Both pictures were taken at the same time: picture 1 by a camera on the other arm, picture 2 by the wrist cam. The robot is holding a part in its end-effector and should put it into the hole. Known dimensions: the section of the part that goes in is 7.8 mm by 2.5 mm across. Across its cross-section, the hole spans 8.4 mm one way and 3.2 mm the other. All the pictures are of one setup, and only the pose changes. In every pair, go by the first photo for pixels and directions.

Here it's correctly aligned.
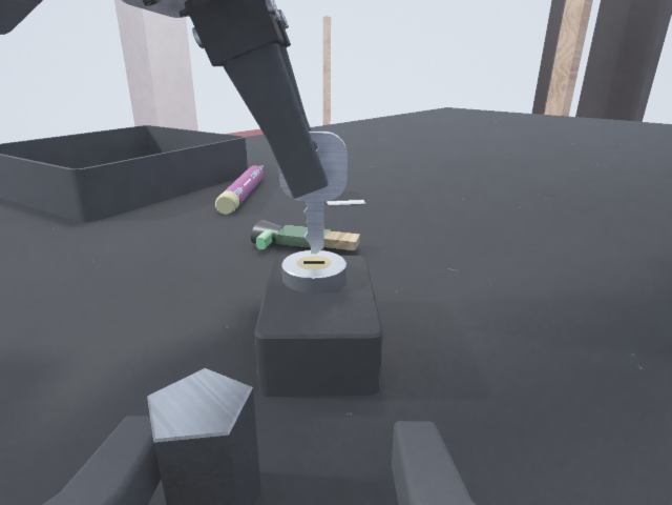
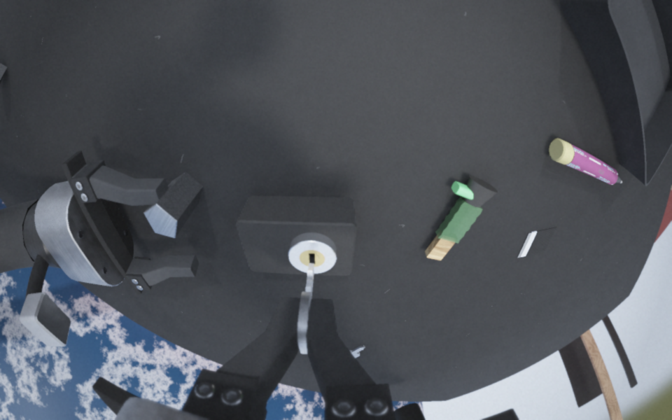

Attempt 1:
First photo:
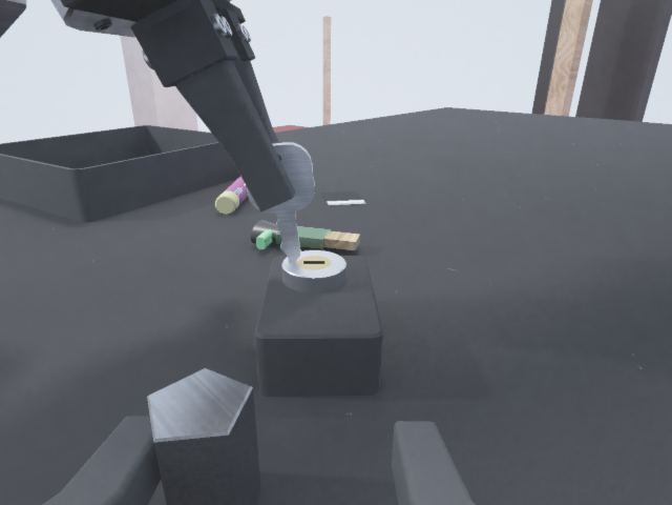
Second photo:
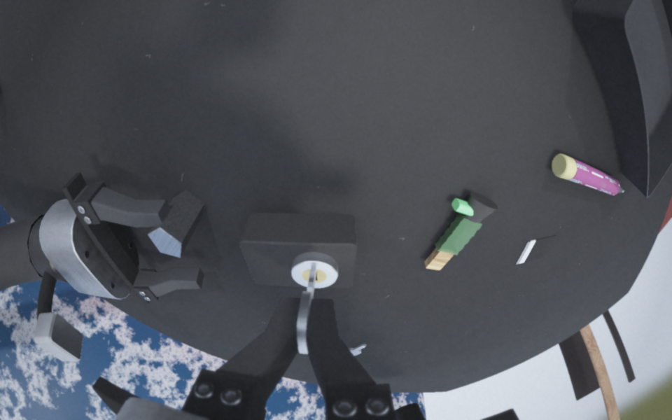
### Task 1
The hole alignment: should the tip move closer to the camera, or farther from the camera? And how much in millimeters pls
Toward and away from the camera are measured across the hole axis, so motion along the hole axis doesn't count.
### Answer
Closer, 0.7 mm

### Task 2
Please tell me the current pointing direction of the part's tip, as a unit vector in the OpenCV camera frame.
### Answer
[0.09, 0.90, 0.43]
